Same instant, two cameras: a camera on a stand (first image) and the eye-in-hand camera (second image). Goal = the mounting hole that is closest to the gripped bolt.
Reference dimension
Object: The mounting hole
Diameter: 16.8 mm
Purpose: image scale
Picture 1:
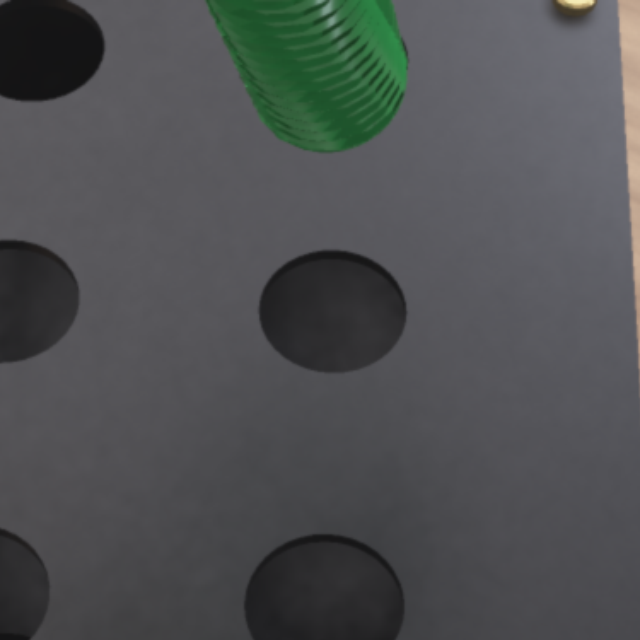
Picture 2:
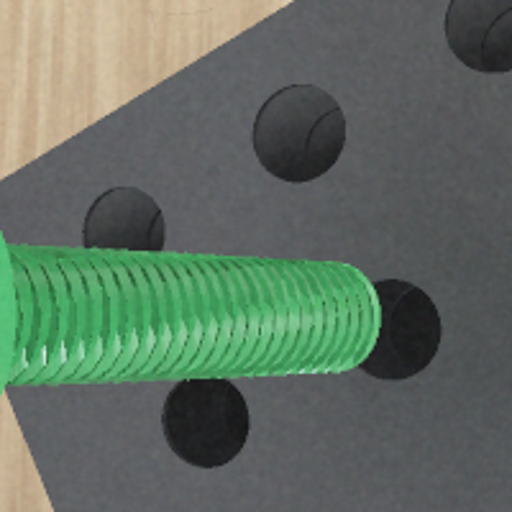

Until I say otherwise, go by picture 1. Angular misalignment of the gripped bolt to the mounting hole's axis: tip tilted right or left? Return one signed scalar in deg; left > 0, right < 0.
-9
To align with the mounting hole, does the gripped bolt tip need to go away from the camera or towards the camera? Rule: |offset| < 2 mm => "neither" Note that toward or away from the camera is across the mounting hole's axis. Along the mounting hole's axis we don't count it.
towards
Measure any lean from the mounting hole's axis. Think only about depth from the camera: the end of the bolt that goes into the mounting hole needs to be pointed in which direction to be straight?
Toward the camera
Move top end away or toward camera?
away
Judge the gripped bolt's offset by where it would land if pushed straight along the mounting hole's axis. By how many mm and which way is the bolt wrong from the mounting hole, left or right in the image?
0.9 mm left
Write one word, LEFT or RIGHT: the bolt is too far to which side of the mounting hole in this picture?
LEFT
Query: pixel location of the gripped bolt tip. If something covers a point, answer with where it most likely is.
[330, 81]
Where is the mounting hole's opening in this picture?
[332, 310]
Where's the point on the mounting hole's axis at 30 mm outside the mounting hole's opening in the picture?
[337, 144]
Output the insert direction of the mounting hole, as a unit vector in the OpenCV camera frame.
[-0.04, 0.50, 0.87]
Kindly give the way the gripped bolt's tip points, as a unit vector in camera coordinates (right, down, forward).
[0.12, 0.21, 0.97]
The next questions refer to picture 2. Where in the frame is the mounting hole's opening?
[390, 329]
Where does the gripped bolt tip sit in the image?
[337, 317]
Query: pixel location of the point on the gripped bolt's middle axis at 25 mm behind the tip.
[216, 316]
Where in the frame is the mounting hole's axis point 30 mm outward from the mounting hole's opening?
[334, 331]
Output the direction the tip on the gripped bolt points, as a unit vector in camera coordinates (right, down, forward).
[0.71, 0.00, 0.70]
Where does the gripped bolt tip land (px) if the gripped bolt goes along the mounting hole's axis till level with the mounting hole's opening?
[405, 316]
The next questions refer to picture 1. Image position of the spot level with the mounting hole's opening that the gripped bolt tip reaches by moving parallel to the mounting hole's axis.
[325, 287]
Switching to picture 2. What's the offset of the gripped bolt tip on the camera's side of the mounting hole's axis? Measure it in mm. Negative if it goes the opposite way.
2.5
